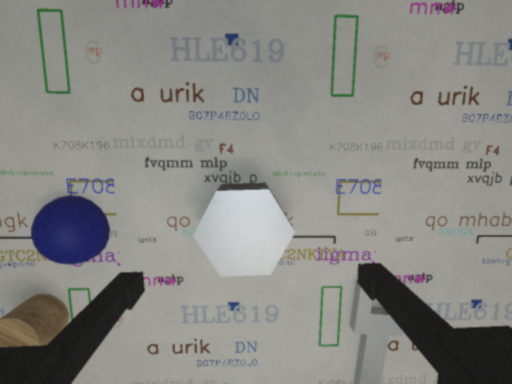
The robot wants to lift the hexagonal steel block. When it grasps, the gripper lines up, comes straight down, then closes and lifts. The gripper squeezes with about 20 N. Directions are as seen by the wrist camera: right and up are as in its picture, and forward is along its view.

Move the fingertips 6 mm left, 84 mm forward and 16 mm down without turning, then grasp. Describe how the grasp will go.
It slips out of the fingers as they lift.

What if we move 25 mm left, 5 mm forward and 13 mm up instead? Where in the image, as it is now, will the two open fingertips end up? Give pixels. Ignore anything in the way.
[101, 252] and [307, 245]

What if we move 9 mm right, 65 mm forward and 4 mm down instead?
[191, 258] and [337, 252]

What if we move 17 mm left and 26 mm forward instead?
[132, 267] and [313, 260]
